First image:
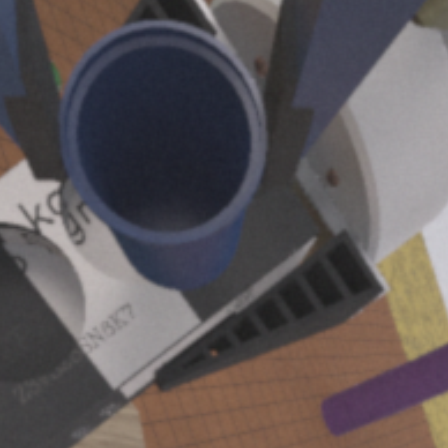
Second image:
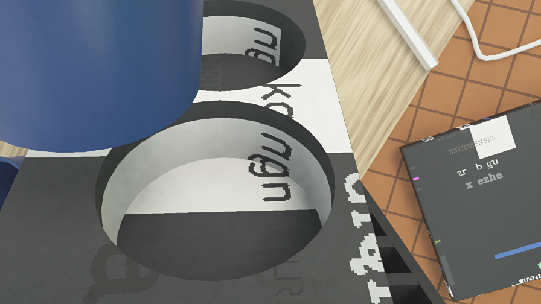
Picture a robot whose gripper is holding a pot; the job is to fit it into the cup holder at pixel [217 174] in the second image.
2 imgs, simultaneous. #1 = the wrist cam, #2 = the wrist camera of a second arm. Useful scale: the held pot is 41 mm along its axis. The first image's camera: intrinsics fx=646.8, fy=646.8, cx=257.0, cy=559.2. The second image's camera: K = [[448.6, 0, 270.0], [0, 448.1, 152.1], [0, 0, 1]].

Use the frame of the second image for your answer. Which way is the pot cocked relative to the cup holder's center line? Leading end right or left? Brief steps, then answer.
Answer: Leading end at [90, 78]
10 mm back along its center line: [74, 4]
If it were straight, that would be at [68, 6]
The difference has a component of 6.1 px right
At about 9.3 px/mm, that's 6.1 / 9.3 = 0.7 mm
Its back end leans asin(0.7 / 10) = 4° that way, so its leading end points left
So: left

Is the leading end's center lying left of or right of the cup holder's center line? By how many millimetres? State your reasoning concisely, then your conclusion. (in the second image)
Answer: Leading end at [90, 78], cup holder at [217, 174]
Gap along the axis ≈ 20.4 mm
Pushed straight in, it lands at [121, 181]
Its miss has a component of 95.9 px left
Scale that way ≈ 6.25 px/mm
Offset = 95.9 / 6.25 = 15.3 mm
So: 15.3 mm left

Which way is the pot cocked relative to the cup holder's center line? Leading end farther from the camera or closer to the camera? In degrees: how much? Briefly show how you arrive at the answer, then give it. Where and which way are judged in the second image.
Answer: Leading end at [90, 78]
10 mm back along its center line: [74, 4]
If it were straight, that would be at [68, 6]
The difference has a component of 0.7 px farther from the camera
At about 4.11 px/mm, that's 0.7 / 4.11 = 0.2 mm
Its back end leans asin(0.2 / 10) = 1° that way, so its leading end points closer to the camera
So: 1 degree closer
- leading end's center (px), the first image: [178, 226]
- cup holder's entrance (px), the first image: [137, 203]
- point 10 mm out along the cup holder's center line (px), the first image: [134, 187]
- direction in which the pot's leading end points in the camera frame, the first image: [-0.06, -0.13, 0.99]
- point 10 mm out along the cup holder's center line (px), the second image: [214, 129]
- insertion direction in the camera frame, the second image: [-0.04, 0.70, 0.71]
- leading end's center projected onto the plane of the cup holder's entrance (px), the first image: [178, 253]

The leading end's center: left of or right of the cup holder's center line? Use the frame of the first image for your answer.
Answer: right

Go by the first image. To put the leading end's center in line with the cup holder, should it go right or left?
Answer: left
